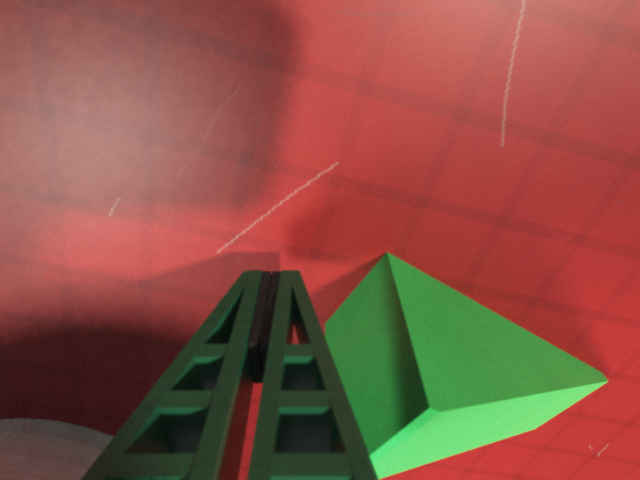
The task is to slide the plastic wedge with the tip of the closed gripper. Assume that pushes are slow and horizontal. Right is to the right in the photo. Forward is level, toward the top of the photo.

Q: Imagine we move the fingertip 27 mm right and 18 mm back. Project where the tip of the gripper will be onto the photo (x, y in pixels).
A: (391, 347)

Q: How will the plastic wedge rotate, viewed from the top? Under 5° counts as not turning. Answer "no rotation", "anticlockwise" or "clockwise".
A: no rotation
